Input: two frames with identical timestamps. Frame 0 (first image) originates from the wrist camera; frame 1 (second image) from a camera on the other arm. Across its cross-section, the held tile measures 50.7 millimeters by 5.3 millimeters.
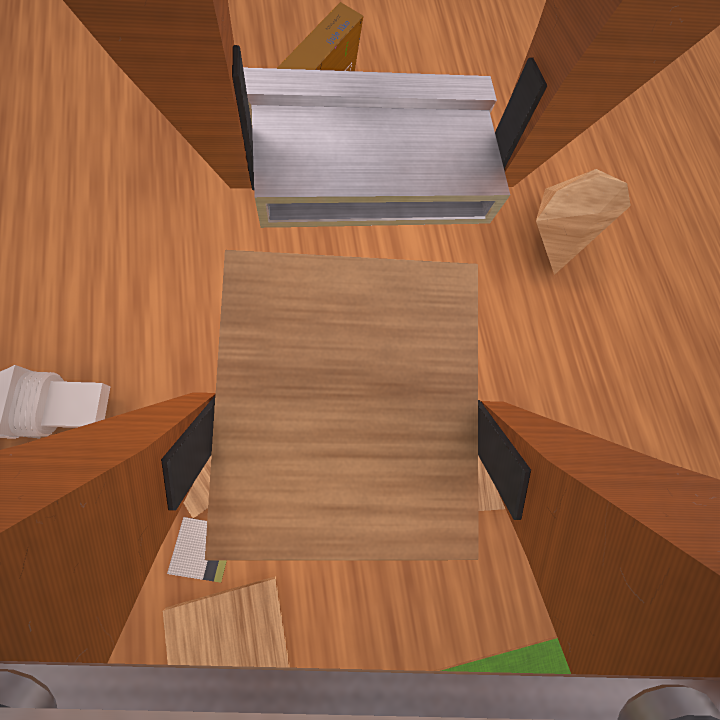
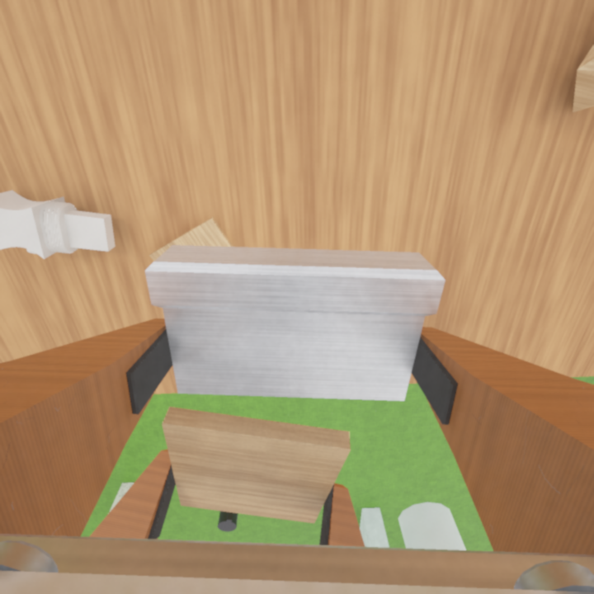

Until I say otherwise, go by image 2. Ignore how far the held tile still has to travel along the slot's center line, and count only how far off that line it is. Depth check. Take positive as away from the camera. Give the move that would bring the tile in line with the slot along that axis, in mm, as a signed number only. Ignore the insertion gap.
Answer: +2

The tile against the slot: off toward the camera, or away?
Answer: toward the camera

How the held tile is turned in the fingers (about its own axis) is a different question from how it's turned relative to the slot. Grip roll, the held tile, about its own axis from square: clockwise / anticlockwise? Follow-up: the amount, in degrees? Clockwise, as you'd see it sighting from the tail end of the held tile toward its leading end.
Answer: clockwise, 4°

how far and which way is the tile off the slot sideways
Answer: 9 mm left

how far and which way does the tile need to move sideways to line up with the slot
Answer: 9 mm right

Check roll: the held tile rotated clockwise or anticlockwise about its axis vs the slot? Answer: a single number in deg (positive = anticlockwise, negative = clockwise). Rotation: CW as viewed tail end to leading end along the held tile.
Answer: +2

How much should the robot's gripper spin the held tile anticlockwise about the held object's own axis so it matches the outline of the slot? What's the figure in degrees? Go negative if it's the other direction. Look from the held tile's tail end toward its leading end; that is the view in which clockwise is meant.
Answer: -2

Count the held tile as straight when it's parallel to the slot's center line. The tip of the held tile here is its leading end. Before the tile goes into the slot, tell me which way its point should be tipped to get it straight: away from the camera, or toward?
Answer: Away

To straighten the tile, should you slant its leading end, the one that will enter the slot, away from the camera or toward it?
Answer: away
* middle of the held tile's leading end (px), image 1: (353, 261)
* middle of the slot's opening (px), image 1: (383, 211)
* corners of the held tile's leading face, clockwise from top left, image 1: (224, 249), (477, 263), (468, 271), (231, 258)
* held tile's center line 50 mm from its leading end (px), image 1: (345, 511)
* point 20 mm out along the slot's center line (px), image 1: (395, 292)
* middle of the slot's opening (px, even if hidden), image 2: (291, 382)
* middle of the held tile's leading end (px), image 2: (258, 427)
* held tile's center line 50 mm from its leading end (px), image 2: (250, 498)
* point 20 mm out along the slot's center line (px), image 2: (289, 435)
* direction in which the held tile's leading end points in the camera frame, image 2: [0.13, -0.78, -0.61]
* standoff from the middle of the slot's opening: 14 mm
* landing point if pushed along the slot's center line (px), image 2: (257, 388)
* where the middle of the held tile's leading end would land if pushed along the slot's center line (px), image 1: (347, 204)

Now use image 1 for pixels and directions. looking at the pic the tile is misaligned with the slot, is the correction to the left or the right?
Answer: to the right
